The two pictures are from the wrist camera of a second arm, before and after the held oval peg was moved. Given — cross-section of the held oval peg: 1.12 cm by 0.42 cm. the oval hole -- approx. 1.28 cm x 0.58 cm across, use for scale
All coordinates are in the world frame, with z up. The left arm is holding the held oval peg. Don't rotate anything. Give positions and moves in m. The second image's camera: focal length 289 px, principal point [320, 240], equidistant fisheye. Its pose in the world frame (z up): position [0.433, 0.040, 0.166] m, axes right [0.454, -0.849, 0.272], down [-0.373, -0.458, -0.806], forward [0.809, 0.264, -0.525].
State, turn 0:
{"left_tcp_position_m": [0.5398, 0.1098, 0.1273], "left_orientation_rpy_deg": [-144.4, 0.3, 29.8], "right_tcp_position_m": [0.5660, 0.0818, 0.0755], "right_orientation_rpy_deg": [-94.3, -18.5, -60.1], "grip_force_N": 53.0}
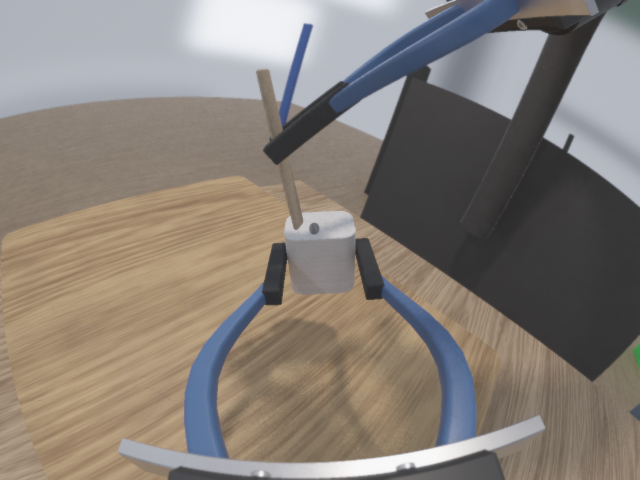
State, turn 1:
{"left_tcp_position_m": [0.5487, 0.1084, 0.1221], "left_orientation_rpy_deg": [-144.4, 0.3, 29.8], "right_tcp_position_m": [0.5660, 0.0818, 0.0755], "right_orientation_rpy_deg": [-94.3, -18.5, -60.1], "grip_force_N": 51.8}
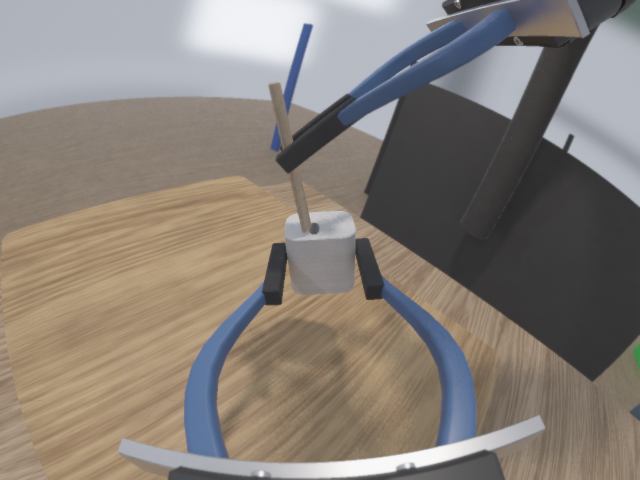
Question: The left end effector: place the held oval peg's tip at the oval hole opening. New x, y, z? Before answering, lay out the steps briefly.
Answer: Now at [0.5487, 0.1084, 0.1221]
Move by [0.0038, -0.0023, 0.0001]
x: 0.5487 + 0.0038 = 0.5525
y: 0.1084 - 0.0023 = 0.1061
z: 0.1221 + 0.0001 = 0.1222
=> [0.5525, 0.1061, 0.1222]
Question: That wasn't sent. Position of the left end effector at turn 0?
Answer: [0.5398, 0.1098, 0.1273]
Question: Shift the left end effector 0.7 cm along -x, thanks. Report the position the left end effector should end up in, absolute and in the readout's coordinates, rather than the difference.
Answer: [0.5417, 0.1084, 0.1221]
